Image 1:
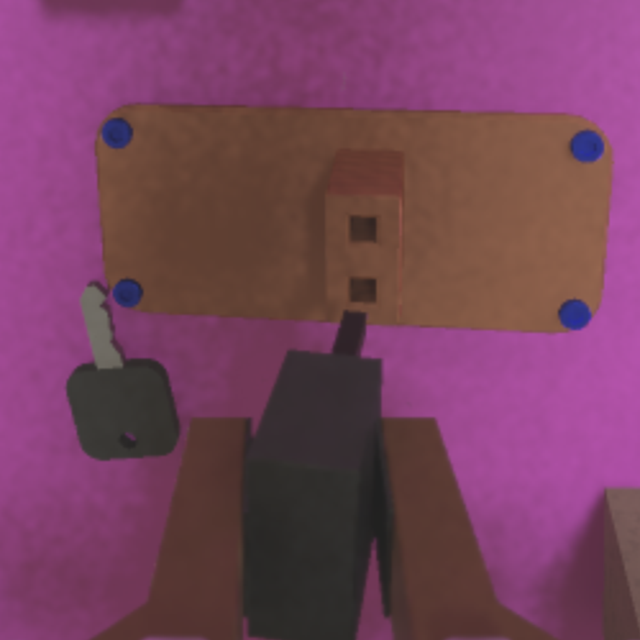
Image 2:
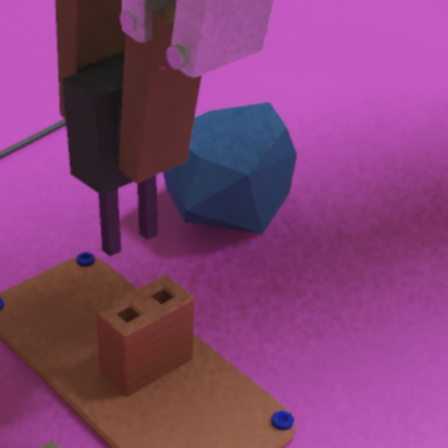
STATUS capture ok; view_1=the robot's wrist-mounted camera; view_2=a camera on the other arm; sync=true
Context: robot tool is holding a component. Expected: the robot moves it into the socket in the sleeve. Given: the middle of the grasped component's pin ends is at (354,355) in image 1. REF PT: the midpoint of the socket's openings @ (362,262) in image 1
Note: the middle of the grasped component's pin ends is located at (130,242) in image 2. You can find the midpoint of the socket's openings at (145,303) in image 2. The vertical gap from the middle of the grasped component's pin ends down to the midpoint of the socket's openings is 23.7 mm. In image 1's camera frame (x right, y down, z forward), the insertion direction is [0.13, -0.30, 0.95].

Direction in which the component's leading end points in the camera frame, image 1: [0.20, -0.27, 0.94]
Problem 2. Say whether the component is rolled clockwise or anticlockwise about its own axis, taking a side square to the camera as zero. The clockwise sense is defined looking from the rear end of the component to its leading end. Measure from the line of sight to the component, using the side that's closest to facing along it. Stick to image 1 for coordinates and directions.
Anticlockwise
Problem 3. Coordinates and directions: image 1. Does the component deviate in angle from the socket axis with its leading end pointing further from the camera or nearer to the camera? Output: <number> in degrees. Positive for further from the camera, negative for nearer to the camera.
1
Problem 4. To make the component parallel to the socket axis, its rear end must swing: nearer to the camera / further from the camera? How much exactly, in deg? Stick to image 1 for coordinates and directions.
Further, 1°
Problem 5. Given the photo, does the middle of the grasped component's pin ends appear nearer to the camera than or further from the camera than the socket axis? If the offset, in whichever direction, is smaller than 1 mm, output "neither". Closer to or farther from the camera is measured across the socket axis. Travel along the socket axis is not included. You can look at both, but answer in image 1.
Further
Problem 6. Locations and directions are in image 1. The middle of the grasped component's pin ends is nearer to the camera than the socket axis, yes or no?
No
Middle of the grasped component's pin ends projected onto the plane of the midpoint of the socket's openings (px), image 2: (132,311)
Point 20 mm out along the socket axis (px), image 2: (144,246)
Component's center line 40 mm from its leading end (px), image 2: (123,101)
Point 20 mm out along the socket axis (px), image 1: (355,316)
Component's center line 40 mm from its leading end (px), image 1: (311,516)
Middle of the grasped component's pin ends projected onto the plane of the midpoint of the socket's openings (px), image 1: (363,286)
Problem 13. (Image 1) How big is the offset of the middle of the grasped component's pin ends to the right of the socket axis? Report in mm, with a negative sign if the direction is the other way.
0.7
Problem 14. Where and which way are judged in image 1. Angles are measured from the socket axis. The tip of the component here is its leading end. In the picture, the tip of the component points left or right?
right
